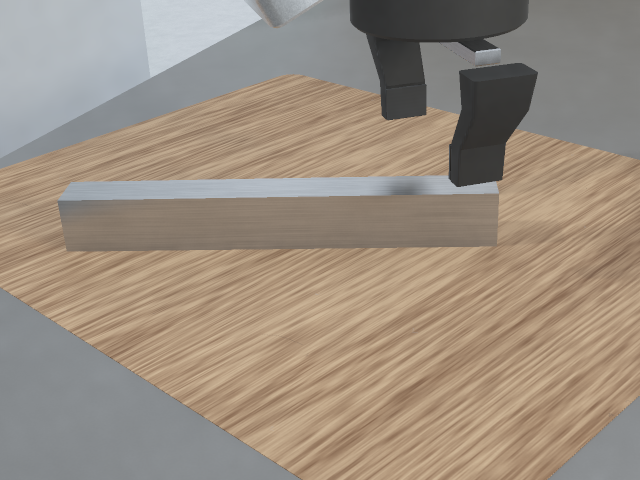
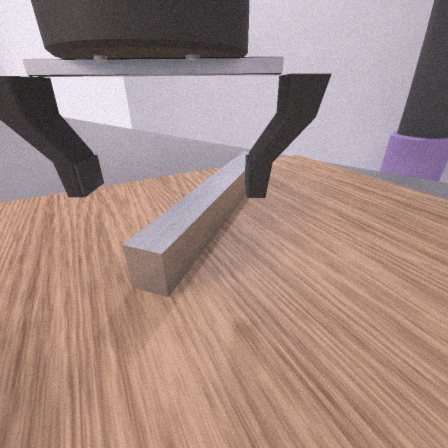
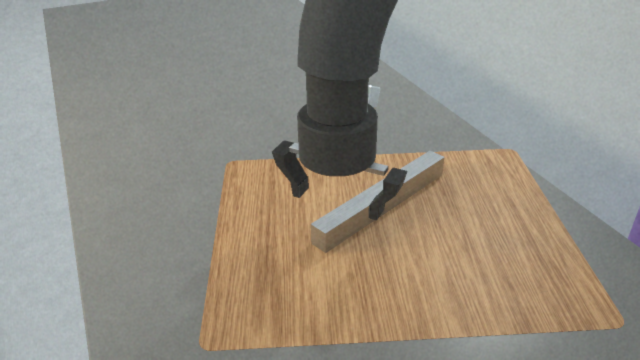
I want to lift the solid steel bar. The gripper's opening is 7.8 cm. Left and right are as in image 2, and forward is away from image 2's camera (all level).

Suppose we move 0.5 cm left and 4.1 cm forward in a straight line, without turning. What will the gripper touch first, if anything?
Nothing
